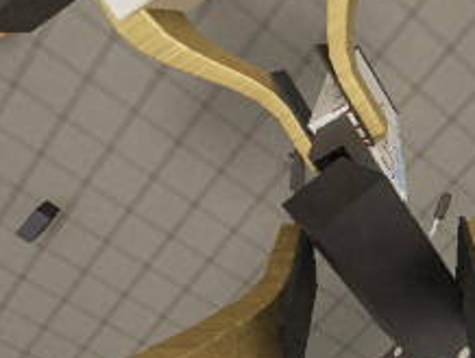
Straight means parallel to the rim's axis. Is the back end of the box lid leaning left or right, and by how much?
Right, 23°
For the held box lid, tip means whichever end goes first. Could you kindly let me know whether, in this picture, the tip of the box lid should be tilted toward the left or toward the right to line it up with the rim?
The tip should be tilted toward the right.
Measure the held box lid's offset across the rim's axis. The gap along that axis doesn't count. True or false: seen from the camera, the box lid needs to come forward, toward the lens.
False
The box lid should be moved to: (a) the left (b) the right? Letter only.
a
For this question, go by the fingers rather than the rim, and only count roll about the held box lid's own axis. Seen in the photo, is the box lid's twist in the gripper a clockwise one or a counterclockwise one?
It's a counterclockwise twist.
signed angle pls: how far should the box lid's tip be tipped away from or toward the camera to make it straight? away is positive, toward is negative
-13°
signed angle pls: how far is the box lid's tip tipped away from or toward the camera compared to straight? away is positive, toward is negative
+13°
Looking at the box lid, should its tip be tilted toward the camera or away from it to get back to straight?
toward
